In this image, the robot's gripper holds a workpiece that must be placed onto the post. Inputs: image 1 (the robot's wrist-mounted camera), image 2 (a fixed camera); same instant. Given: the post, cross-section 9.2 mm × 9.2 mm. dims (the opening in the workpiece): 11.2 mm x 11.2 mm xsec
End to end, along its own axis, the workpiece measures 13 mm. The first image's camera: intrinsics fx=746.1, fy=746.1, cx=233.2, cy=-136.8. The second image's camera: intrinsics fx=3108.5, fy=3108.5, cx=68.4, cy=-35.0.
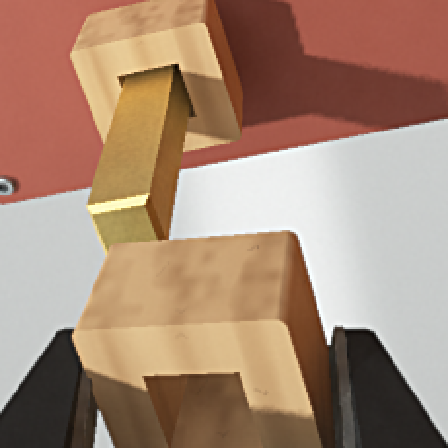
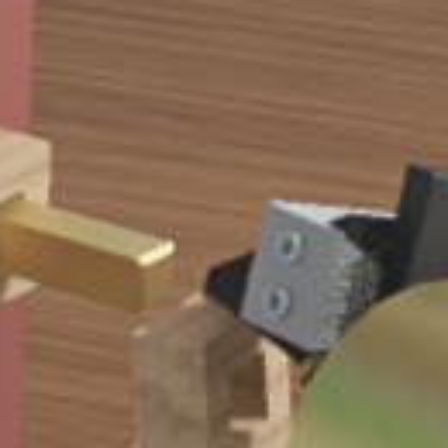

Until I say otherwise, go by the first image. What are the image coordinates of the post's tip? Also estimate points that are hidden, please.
[126, 230]

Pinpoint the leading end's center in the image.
[224, 314]

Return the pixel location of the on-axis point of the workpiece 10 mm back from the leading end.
[208, 389]

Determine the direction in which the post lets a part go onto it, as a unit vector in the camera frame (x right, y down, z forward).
[0.04, -0.32, 0.95]

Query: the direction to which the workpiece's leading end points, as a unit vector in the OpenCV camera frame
[0.17, -0.29, 0.94]

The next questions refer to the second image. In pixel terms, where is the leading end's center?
[175, 385]

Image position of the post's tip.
[158, 279]

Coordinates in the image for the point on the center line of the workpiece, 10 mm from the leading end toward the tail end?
[232, 394]

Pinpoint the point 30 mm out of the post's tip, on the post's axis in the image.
[324, 330]

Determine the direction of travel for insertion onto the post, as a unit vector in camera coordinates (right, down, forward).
[-0.81, -0.20, 0.55]

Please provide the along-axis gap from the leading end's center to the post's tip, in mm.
9.0

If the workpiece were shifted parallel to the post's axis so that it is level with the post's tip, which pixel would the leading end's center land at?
[127, 369]

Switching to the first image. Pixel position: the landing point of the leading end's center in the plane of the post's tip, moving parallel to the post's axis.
[227, 257]

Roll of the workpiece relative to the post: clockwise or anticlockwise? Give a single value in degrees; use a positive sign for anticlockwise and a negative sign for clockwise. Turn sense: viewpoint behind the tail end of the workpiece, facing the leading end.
0

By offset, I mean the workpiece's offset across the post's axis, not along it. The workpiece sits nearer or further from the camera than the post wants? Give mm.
Further, 2.1 mm.

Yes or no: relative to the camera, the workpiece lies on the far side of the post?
Yes

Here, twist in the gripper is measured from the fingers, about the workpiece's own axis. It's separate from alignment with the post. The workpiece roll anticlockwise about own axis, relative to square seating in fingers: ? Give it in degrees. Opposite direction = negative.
15

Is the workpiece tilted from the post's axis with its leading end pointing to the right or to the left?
right

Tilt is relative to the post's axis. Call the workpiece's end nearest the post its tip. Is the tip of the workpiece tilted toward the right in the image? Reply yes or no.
yes

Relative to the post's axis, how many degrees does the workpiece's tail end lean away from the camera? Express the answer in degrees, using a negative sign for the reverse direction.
-1
